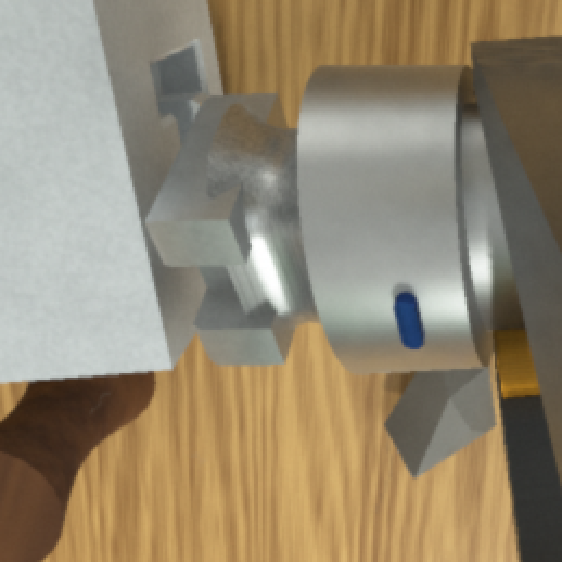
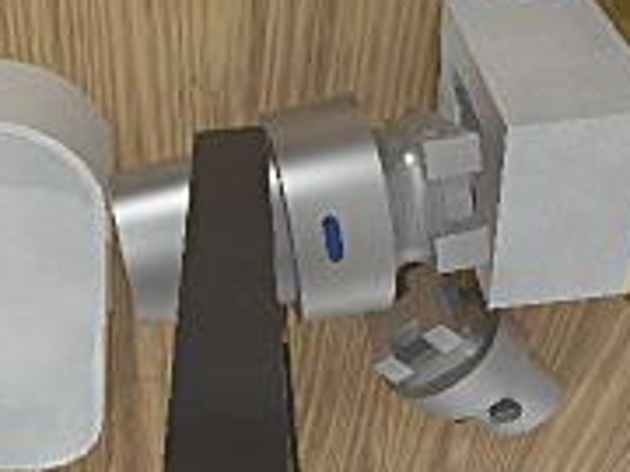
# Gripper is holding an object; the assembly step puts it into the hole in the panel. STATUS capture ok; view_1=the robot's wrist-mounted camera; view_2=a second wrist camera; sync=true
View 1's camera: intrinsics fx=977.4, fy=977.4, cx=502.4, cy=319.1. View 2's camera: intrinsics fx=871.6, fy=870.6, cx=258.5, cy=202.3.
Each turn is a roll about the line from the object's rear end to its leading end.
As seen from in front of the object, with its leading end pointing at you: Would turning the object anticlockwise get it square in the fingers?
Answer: Yes
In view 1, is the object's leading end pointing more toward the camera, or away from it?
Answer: Away
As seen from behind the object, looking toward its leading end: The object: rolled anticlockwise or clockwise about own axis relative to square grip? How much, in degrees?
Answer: Anticlockwise, 24°
